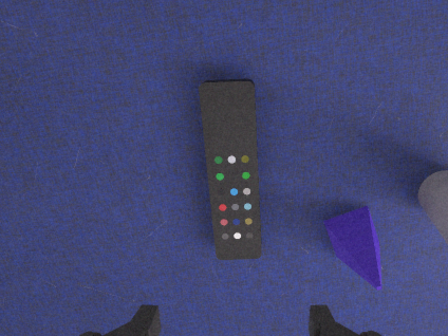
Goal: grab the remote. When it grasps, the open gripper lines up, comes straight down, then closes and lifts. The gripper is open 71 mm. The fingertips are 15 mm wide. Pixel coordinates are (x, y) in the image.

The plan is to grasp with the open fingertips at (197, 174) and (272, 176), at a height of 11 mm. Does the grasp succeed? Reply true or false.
true
